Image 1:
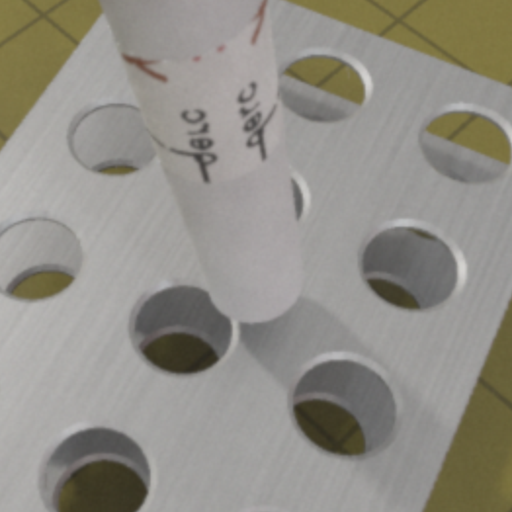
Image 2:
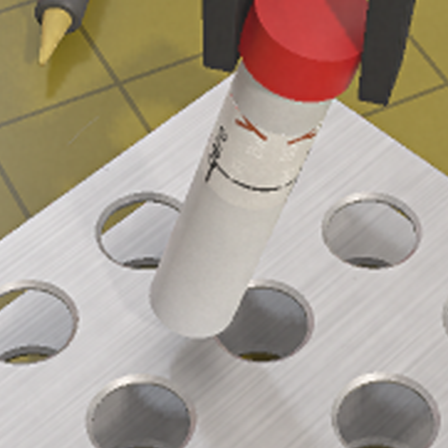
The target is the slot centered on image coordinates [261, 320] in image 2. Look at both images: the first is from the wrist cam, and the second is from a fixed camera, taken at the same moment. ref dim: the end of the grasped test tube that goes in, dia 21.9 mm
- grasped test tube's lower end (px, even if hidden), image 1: (255, 281)
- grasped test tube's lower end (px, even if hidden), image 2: (191, 302)
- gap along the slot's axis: 10 mm
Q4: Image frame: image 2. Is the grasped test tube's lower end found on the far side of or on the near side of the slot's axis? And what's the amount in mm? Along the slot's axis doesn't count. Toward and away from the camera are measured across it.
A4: near side, 2 mm
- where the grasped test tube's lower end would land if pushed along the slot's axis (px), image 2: (191, 326)
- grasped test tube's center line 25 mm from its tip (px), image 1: (240, 223)
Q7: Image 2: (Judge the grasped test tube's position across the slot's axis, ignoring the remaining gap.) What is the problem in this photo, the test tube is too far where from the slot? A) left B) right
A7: A
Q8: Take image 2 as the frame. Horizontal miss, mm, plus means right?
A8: -18 mm
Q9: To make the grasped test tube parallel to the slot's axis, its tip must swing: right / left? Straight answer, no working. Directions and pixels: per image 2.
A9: right
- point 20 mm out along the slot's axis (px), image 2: (263, 269)
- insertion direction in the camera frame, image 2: [-0.05, 0.74, 0.67]
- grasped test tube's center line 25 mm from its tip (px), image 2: (216, 244)
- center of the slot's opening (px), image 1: (183, 326)
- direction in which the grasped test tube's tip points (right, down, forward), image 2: [-0.29, 0.67, 0.68]
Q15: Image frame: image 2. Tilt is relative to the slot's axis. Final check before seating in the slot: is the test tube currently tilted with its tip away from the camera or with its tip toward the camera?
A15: It is tilted with its tip 4° away from the camera.
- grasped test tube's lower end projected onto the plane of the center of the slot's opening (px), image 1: (250, 301)
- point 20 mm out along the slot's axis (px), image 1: (187, 286)
